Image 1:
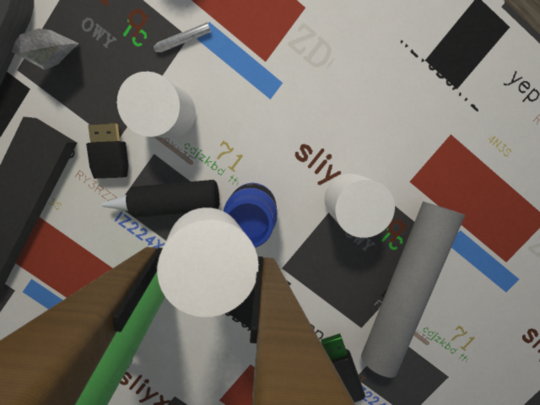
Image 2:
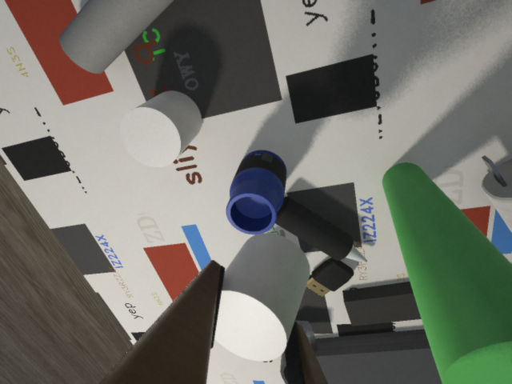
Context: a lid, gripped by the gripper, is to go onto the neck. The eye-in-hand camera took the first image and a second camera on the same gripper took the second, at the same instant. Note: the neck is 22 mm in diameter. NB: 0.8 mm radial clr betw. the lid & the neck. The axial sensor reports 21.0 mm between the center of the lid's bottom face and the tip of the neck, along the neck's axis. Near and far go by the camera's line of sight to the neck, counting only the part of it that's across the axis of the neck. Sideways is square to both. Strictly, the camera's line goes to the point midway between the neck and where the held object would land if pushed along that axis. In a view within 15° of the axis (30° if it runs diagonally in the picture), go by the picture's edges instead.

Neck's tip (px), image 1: [247, 224]
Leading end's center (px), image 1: [206, 244]
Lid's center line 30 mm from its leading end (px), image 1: [209, 268]
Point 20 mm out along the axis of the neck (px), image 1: [243, 237]
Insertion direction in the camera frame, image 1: [0.00, -0.18, 0.98]
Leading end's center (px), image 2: [274, 263]
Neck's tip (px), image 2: [251, 214]
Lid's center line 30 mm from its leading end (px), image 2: [242, 327]
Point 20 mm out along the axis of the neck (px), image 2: [242, 245]
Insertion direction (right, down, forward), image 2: [0.15, -0.51, 0.85]
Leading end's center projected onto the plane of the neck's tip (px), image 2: [278, 229]
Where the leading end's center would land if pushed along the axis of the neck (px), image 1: [216, 229]
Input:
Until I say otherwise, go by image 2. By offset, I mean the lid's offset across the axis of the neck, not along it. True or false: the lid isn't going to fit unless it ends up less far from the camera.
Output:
True
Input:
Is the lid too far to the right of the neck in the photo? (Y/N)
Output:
Y
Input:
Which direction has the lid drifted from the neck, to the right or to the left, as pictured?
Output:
It has drifted to the right.
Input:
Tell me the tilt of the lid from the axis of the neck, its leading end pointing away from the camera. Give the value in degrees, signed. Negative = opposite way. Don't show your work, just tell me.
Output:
2
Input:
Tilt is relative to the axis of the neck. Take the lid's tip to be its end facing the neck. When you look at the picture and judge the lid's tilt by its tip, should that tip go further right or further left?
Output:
The tip should go further left.
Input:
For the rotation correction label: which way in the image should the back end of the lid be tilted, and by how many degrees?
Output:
Right, 14°
